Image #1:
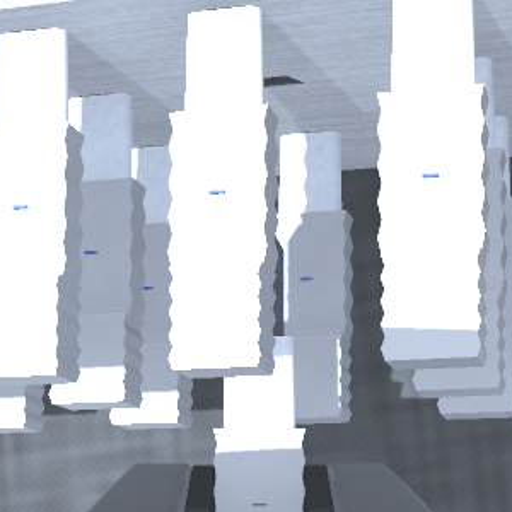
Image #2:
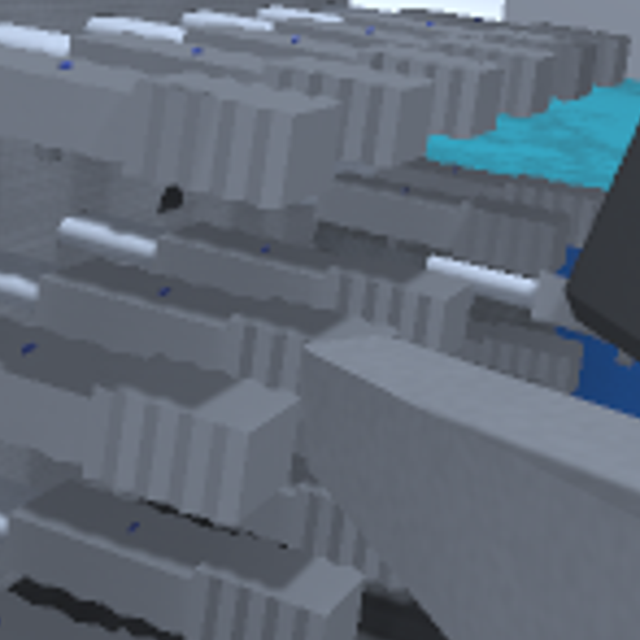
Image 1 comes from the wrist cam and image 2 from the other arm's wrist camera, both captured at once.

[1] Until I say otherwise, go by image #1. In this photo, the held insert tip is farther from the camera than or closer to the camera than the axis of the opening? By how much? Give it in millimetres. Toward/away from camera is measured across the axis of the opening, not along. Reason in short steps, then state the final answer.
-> Image #1: tip at x=259, y=229, opening at x=272, y=81
Image #2: tip at x=316, y=239, opening at x=171, y=198
Let g be the gap along the axis, d the offset away from image #1's camera, and s the offset to the right in image #1
s ≈ -1.3 mm
In image #1 it looks 14.9 mm out along the axis: 0.93 g + 0.36 d = 14.9
In image #2 it looks 0.5 mm across the axis (down is positive): 1.0 d + 0.04 s = 0.5
Solving: g = 15.8 mm, d = 0.6 mm
Answer: farther, 0.6 mm
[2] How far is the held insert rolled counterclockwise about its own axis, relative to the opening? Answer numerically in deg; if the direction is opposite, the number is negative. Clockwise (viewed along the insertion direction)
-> -15
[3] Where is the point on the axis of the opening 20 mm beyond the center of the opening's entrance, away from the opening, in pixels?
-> x=271, y=268
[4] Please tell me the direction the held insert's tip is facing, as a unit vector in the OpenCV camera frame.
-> [0.00, -1.00, 0.06]
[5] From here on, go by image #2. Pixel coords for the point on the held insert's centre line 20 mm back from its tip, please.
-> x=531, y=294
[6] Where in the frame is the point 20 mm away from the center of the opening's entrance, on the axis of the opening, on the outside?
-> x=365, y=244
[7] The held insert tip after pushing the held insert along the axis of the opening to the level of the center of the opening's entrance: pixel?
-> x=164, y=202
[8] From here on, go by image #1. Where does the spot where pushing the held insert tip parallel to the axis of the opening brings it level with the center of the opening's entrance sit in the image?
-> x=259, y=83
